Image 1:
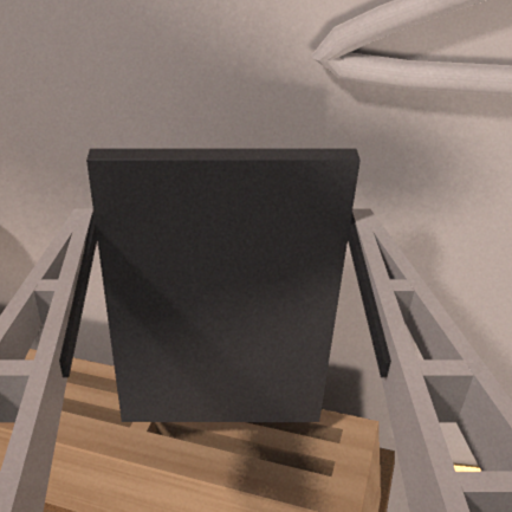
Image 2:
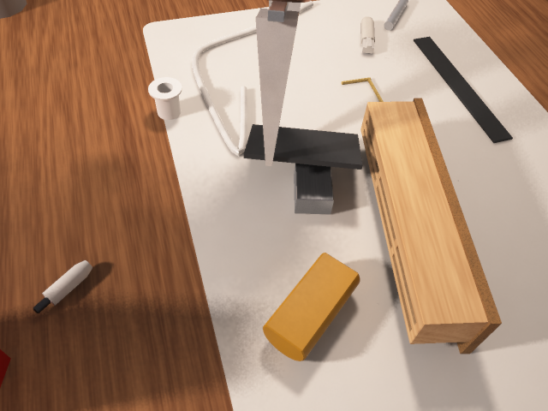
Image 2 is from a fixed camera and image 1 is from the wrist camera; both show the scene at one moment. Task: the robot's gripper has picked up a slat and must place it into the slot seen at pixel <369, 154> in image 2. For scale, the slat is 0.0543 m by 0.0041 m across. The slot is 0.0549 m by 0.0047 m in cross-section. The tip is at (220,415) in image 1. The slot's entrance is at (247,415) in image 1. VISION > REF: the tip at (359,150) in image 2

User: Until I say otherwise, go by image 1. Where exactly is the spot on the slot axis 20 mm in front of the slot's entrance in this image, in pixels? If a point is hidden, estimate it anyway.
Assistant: (239,370)
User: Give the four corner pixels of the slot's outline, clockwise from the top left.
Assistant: (166,391), (343,429), (339,443), (160,403)
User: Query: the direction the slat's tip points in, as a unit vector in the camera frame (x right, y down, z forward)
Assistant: [0.00, 0.81, 0.59]
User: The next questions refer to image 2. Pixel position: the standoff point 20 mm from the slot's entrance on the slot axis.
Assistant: (344,155)
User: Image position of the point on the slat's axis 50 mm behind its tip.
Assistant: (296,144)
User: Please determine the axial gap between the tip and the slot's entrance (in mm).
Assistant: 10.2 mm
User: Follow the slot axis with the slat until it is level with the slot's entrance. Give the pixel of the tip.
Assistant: (372,150)
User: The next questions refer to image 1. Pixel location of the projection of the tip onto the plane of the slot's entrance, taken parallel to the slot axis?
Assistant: (225,438)
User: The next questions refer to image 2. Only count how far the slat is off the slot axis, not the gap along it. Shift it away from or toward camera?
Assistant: Away
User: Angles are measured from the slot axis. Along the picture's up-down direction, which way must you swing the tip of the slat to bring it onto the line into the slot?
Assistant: Upward
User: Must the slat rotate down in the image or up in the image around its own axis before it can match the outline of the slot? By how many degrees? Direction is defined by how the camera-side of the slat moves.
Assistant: Down, 20°
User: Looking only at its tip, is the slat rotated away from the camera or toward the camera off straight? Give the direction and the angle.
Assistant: Toward the camera, 6°
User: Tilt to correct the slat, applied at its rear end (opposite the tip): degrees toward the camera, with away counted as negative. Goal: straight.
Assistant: 6°
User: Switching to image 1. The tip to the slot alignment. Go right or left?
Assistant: Right
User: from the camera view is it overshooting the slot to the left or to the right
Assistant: to the left
